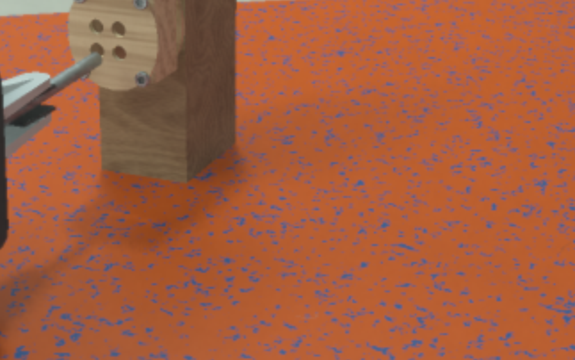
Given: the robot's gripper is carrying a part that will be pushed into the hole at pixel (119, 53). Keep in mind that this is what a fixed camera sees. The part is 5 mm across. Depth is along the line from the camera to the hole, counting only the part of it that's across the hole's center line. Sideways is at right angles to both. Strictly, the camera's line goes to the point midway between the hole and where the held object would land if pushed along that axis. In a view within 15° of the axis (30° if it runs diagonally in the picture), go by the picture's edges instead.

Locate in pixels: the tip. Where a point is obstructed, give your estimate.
[96, 58]

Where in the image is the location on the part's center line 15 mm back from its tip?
[73, 73]

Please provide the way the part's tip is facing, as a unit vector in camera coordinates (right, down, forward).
[0.51, -0.40, 0.76]

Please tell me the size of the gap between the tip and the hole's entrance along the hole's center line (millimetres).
8.3

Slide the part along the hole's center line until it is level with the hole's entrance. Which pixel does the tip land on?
[108, 52]

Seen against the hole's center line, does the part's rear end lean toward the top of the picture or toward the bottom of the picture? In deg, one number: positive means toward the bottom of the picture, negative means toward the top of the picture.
1

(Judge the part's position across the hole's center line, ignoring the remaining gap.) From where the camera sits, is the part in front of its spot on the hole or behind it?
behind

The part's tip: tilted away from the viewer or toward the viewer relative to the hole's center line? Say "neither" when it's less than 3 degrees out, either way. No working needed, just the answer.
toward

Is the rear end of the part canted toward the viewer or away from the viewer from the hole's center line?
away
